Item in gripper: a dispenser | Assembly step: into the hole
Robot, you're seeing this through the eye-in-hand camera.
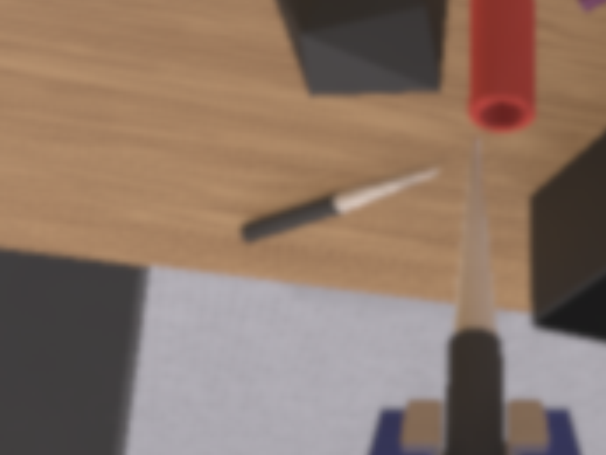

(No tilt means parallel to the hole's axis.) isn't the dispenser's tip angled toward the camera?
no
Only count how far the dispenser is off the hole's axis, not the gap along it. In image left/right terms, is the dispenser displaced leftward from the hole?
Yes
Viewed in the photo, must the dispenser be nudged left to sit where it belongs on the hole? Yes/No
No
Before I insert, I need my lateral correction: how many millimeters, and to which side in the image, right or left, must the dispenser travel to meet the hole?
5 mm, right
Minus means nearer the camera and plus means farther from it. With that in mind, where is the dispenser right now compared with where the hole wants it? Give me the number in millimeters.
+6 mm
